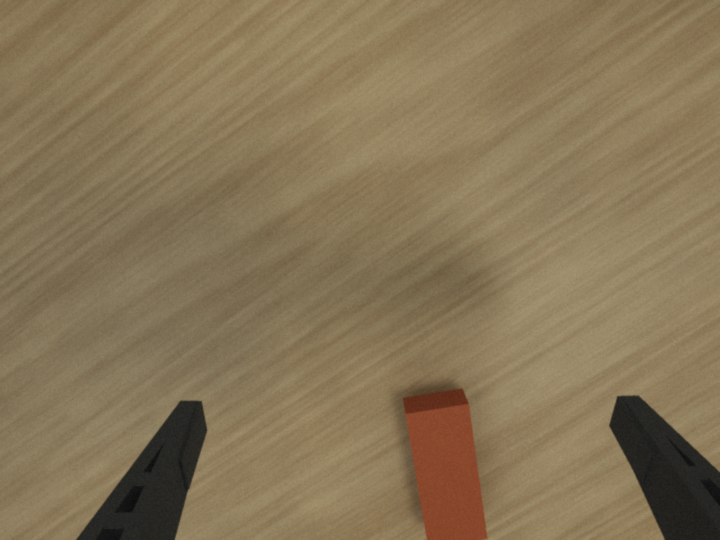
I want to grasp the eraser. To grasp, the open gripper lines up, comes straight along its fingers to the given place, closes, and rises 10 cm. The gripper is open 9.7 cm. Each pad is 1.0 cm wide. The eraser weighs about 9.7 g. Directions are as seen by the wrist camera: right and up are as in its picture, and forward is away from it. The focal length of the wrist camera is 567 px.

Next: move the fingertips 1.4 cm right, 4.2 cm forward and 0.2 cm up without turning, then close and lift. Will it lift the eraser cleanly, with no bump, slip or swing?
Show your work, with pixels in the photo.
Open fingertips: [286, 373] and [597, 369]
Their height above the table: 1.5 cm
Way in: clear.
Between the pads: nothing. They close 0.9 cm to the side of it.
Answer: No.
